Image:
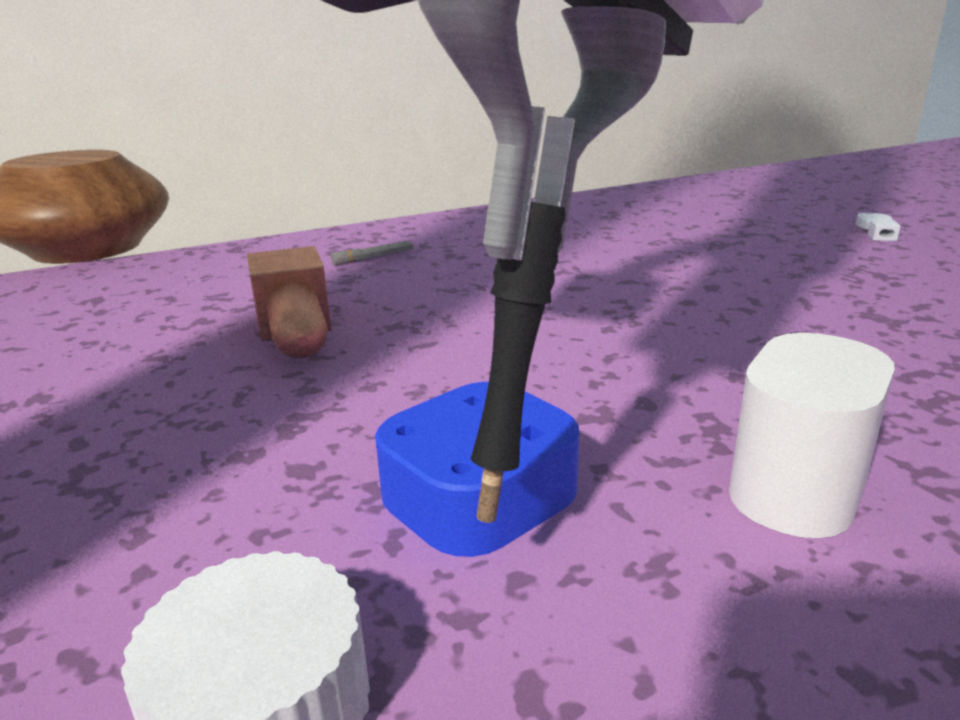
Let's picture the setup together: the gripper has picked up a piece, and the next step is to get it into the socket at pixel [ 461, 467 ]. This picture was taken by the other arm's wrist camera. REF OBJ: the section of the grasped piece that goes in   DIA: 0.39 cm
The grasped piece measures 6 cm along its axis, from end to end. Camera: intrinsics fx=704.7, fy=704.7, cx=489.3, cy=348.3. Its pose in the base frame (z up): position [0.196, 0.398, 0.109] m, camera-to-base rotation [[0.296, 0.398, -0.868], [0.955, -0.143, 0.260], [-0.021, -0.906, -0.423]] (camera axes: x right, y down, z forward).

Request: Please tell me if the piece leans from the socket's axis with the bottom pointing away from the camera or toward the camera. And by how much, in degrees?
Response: Toward, 11°
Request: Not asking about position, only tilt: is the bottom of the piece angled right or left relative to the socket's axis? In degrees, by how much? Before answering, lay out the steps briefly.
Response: Bottom at (486, 518)
50 mm back along its center line: (526, 261)
If it were straight, that would be at (479, 272)
The difference has a component of 50.6 px right
At about 5.86 px/mm, that's 50.6 / 5.86 = 8.6 mm
Its top leans asin(8.6 / 50) = 10° that way, so its bottom points left
Answer: Left, 10°
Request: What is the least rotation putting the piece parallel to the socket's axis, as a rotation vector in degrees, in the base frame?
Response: [13, 8, 0]
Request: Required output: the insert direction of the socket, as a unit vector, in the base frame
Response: [0.00, 0.00, -1.00]
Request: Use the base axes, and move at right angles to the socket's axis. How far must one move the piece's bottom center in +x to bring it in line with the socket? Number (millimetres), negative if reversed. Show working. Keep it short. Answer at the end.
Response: Move right ≈ -4.8 mm, along [0.25, 0.97, 0.00]
Move away from the camera ≈ 21.9 mm, along [-0.97, 0.25, 0.00]
x: -4.8 × 0.25 + 21.9 × -0.97 = -22.4 mm
Answer: -22.4
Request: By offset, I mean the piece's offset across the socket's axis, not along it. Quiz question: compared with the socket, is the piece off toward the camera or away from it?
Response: Toward it
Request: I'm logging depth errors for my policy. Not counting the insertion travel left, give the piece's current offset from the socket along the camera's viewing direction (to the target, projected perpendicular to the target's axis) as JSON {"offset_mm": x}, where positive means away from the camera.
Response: {"offset_mm": -21.9}
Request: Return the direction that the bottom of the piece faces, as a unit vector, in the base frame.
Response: [0.14, -0.22, -0.97]
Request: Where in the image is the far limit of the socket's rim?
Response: (461, 462)
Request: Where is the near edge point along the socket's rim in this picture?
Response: (461, 473)
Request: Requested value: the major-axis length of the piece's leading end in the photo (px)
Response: 20 px
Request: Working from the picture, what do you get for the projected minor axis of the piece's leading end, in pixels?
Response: 9 px
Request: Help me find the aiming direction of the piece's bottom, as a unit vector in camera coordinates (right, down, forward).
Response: [-0.14, 0.96, 0.23]
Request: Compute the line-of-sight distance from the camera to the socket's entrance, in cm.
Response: 16.0 cm
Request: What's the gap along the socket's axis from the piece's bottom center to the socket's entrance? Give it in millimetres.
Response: 3.2 mm
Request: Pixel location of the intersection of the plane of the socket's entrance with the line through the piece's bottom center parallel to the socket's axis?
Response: (486, 531)
